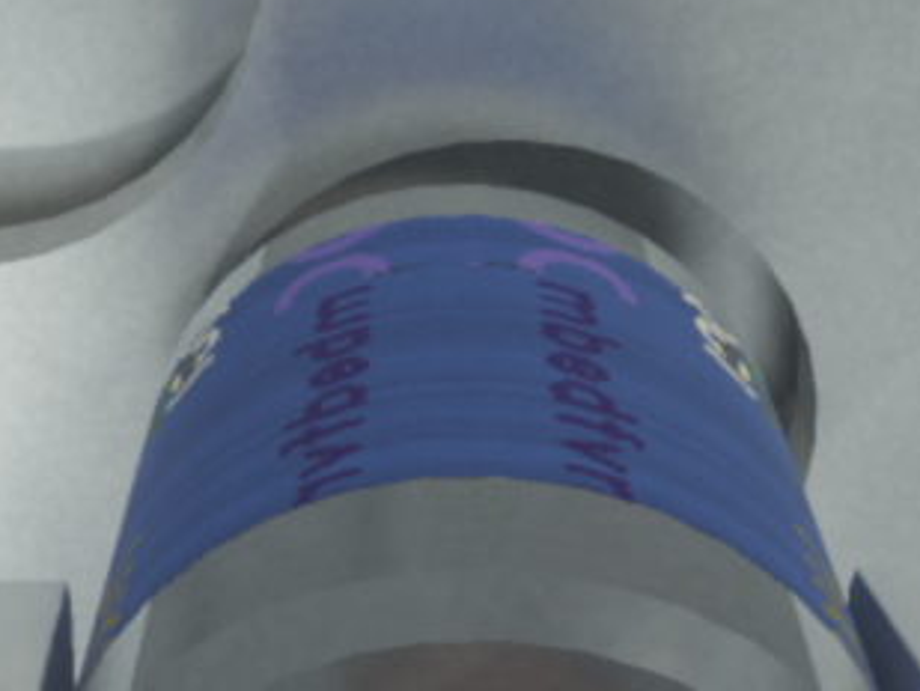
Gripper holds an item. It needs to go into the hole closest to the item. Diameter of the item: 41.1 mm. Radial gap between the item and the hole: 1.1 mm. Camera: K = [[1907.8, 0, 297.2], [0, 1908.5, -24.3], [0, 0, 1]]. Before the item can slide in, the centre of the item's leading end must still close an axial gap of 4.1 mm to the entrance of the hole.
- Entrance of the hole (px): x=498, y=429
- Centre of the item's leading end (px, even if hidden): x=459, y=462
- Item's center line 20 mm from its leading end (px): x=467, y=645
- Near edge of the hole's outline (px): x=466, y=142
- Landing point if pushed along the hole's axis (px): x=456, y=428
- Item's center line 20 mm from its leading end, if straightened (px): x=479, y=663
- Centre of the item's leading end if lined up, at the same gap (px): x=502, y=463

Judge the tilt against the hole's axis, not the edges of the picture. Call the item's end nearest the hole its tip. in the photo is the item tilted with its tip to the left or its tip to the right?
right

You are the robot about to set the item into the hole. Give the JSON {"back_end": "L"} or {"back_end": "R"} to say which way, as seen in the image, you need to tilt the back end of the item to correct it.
{"back_end": "R"}

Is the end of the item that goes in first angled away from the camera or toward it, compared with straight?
away

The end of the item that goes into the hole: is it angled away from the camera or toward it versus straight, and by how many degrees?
Away from the camera, 4°

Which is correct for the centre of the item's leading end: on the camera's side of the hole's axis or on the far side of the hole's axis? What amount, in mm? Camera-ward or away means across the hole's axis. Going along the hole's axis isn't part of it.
0 mm

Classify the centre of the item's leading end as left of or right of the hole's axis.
Left

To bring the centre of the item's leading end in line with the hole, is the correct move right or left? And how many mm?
Right, 3 mm
